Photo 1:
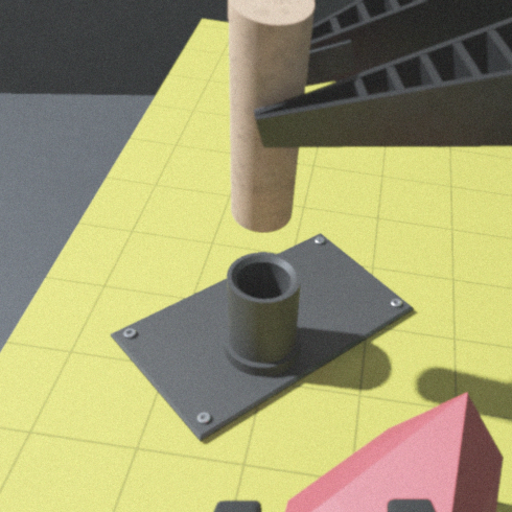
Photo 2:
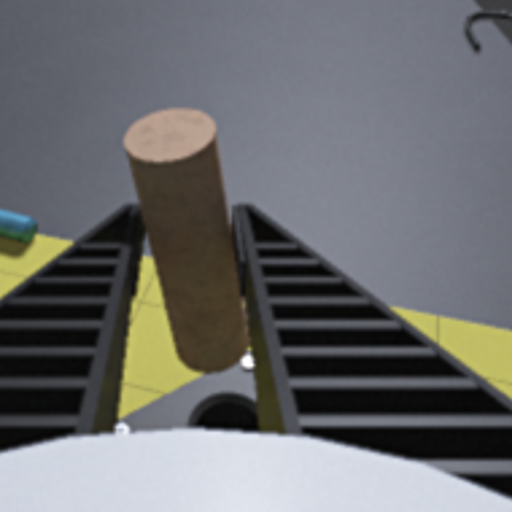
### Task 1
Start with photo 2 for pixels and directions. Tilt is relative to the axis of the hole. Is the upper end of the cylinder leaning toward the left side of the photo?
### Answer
Yes

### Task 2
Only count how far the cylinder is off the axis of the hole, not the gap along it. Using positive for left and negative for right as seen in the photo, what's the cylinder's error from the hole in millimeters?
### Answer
+5.0 mm

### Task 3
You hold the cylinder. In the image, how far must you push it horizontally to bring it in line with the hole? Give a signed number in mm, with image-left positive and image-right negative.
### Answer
-5.0 mm

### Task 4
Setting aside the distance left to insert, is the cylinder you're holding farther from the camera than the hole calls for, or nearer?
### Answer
Farther
